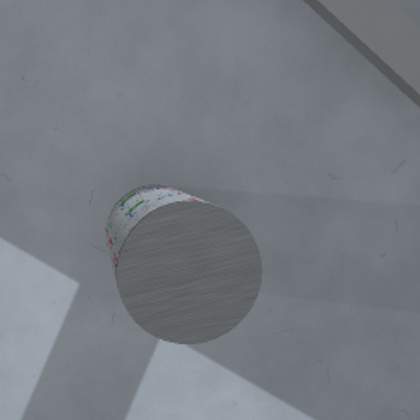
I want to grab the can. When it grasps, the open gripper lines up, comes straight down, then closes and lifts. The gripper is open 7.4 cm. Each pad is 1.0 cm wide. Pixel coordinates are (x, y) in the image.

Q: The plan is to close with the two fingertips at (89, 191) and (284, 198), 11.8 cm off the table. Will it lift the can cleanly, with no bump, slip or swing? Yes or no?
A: No
